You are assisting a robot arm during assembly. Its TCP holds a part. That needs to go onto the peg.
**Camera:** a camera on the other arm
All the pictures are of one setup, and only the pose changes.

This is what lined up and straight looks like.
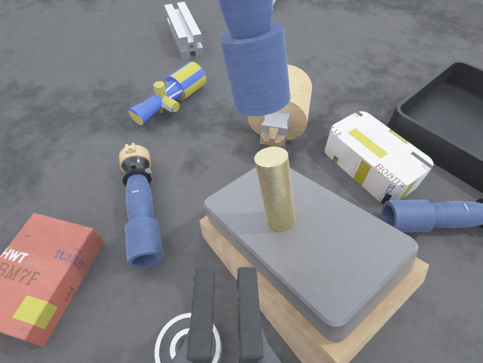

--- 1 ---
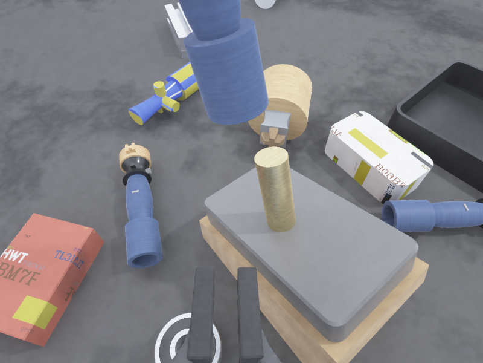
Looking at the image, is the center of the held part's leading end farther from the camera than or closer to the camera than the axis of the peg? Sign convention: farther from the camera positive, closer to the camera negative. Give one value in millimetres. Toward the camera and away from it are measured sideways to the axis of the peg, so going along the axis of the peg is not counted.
-9.5
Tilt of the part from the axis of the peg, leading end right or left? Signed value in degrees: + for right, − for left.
2
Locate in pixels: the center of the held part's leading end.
(238, 107)
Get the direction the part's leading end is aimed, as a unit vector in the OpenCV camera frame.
[0.22, 0.73, 0.65]

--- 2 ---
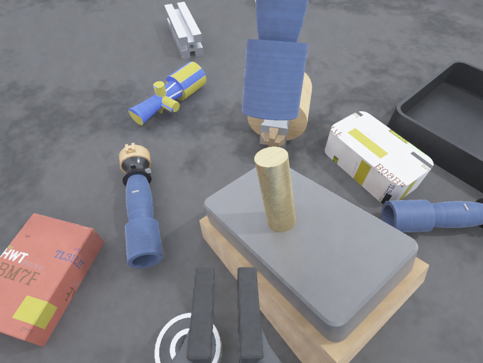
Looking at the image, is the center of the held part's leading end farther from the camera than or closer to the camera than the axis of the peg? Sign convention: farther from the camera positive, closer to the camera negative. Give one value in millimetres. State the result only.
-2.6
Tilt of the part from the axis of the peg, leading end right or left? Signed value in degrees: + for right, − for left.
-15
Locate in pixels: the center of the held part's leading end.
(269, 114)
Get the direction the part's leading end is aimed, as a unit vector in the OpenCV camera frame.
[-0.07, 0.91, 0.40]

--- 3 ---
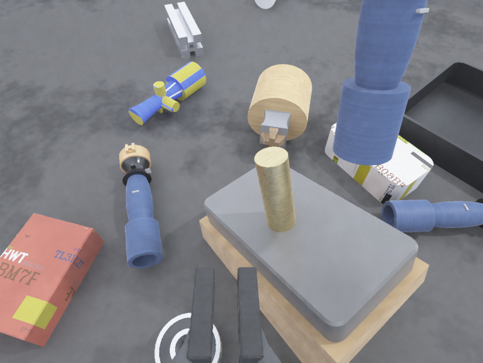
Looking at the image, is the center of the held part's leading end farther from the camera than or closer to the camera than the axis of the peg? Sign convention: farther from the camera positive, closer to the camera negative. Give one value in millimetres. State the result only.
-6.4
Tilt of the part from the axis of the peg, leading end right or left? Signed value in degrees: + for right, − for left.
-9
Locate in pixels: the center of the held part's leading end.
(361, 152)
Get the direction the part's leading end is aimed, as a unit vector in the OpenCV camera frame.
[0.01, 0.84, 0.54]

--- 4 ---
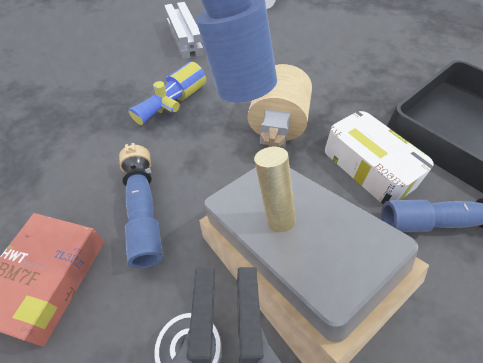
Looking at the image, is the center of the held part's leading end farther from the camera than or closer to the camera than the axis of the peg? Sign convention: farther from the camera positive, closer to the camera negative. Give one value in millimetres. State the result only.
-3.1
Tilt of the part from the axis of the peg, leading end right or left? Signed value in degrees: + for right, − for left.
2
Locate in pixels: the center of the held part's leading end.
(247, 86)
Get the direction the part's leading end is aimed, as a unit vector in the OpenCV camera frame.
[0.22, 0.71, 0.67]

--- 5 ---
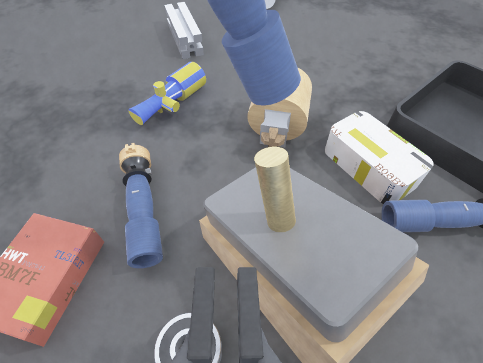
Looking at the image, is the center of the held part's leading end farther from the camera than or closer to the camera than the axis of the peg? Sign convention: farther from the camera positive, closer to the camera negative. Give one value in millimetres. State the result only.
7.0
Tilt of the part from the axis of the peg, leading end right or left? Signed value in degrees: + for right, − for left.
14
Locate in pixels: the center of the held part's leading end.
(274, 87)
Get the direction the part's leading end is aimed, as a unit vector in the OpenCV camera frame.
[0.42, 0.61, 0.68]

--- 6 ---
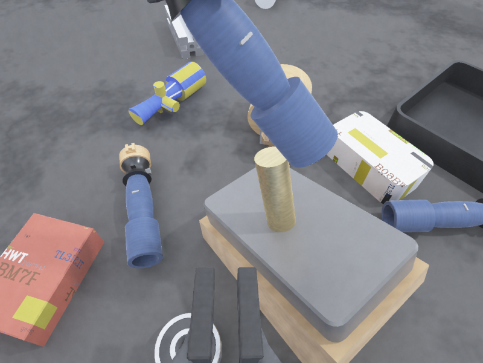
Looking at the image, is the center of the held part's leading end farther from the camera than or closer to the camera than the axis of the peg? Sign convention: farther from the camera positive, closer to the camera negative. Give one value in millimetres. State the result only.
-7.1
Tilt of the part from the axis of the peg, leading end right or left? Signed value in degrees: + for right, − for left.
29
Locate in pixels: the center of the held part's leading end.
(312, 147)
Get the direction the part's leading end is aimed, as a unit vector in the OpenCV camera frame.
[0.64, 0.65, 0.42]

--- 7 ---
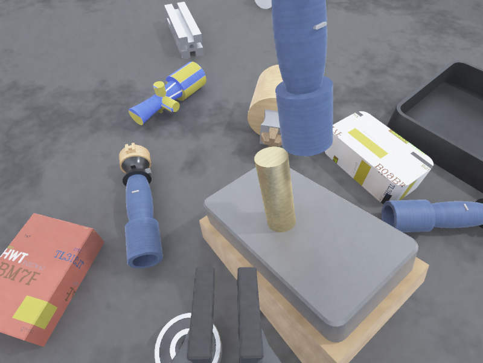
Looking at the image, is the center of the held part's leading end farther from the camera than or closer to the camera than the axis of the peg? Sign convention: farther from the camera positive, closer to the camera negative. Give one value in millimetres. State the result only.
3.5
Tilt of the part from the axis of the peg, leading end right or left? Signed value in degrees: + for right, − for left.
0
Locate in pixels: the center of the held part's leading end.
(307, 141)
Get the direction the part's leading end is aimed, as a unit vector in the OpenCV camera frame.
[0.19, 0.76, 0.63]
